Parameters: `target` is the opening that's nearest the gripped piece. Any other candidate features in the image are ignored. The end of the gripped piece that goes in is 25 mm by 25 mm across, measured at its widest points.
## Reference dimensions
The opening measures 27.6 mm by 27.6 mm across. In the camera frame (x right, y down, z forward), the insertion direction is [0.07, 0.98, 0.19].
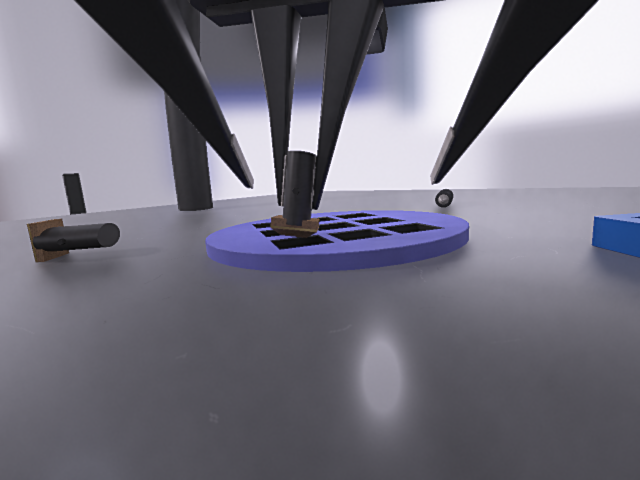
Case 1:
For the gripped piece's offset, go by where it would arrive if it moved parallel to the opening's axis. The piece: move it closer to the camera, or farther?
Closer

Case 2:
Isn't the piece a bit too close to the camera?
No

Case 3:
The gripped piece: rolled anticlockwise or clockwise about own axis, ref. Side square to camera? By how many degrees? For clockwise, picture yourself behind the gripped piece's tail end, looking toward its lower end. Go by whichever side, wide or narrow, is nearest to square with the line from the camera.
5.8° clockwise

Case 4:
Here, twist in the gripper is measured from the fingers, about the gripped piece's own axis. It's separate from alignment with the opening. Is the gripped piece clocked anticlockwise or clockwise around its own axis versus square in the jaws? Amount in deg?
19.9° anticlockwise

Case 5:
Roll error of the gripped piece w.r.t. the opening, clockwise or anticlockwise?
Clockwise

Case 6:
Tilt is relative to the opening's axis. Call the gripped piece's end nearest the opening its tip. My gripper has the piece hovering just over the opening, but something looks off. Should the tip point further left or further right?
Further right.

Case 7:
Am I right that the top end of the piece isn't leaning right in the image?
No

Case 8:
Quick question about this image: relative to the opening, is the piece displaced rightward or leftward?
It's displaced leftward.

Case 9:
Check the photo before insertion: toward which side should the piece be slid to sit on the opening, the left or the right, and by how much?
The right, 2.6 mm

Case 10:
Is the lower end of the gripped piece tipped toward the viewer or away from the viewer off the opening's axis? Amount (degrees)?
2.6° toward

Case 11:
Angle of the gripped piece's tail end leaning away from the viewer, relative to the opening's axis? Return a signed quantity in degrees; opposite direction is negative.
2.6
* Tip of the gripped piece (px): [295, 235]
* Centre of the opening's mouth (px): [300, 241]
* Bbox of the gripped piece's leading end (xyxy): [281, 232, 308, 237]
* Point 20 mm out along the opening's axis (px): [297, 204]
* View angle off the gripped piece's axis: 83.1°
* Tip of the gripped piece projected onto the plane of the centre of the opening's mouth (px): [295, 238]
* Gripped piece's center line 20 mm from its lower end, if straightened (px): [292, 200]
